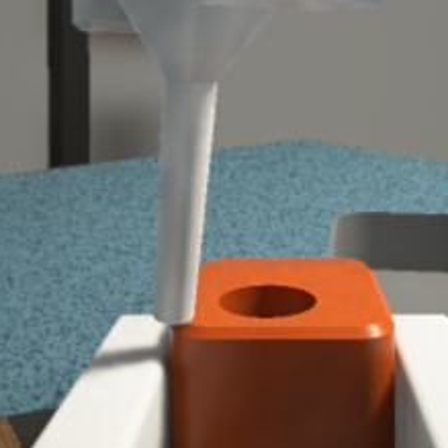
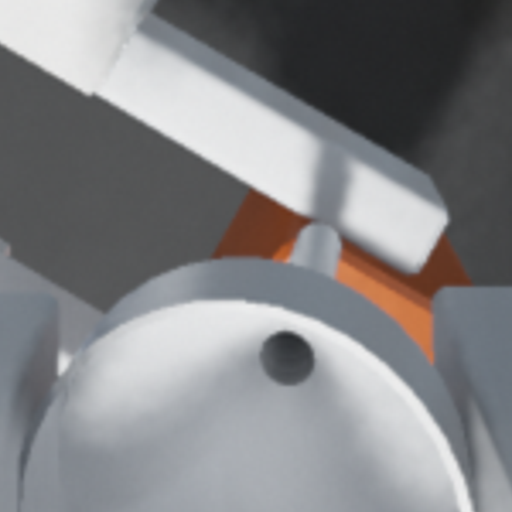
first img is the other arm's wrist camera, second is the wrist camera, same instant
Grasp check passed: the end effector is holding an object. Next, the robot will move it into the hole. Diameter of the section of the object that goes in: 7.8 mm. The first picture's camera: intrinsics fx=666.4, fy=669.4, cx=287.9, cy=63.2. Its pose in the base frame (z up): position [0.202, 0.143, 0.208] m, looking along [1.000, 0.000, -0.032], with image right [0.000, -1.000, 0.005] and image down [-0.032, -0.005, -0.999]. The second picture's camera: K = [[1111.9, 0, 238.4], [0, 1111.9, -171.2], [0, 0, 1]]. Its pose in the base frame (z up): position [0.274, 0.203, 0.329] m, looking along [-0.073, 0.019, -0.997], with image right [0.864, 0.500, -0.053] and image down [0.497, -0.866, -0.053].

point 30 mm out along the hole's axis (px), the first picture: x=267, y=117
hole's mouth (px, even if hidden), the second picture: x=320, y=358
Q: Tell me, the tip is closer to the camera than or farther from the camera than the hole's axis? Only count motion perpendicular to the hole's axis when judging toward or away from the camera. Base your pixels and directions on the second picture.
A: closer
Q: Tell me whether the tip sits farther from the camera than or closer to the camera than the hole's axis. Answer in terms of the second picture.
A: closer
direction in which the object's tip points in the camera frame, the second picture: [0.17, 0.02, 0.99]
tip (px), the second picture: x=319, y=244
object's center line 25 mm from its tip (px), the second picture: x=298, y=316
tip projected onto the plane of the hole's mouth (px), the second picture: x=318, y=243
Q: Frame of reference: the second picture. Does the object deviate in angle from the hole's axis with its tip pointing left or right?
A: right
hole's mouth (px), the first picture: x=267, y=300
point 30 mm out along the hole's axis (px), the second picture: x=336, y=472
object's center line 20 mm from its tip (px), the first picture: x=182, y=186
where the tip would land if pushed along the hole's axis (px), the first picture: x=173, y=318
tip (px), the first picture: x=173, y=314
